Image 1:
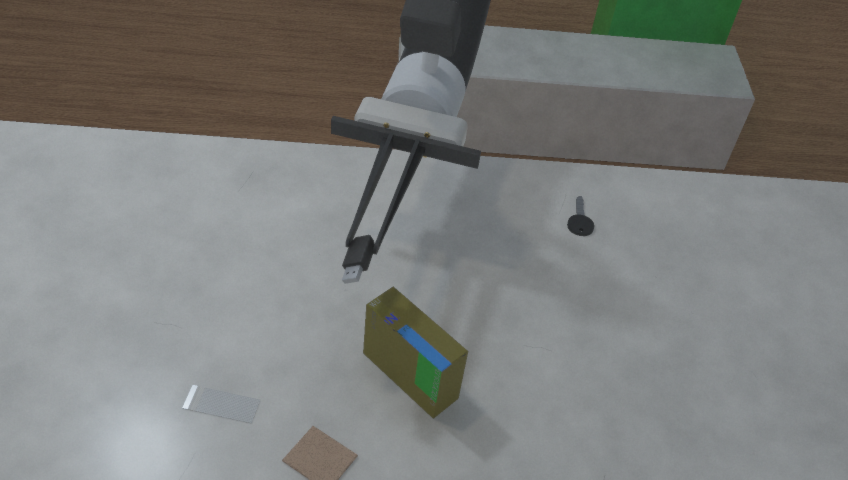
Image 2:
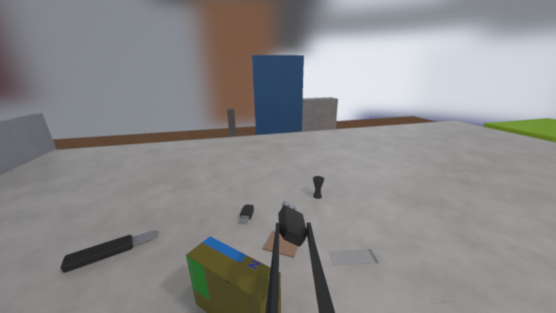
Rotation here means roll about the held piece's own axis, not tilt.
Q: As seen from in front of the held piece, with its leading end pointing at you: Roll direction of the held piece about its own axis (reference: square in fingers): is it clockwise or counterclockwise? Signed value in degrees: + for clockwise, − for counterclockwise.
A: -31

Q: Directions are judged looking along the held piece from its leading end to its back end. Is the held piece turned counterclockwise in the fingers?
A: yes

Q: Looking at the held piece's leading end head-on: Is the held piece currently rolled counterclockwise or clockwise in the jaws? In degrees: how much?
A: counterclockwise, 31°

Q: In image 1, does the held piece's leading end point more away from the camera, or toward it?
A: toward

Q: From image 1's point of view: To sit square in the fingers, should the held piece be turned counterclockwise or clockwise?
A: clockwise
